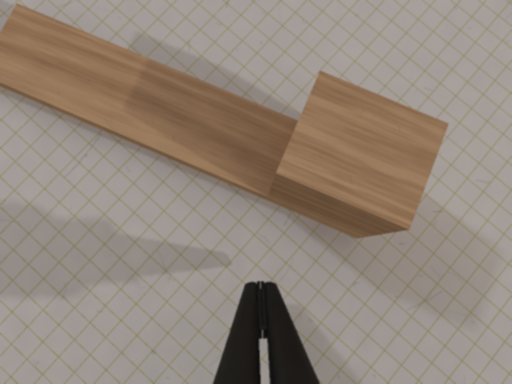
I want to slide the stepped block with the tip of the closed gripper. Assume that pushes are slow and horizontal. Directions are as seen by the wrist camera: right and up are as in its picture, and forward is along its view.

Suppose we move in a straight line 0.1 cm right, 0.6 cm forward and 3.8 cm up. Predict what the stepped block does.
It slides along with almost no turn.

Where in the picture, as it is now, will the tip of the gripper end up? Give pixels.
[263, 176]

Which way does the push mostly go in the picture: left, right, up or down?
up

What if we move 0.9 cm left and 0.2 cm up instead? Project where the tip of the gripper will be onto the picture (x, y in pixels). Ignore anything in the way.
[235, 278]

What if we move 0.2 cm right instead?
[266, 285]

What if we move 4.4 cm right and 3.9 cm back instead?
[434, 319]
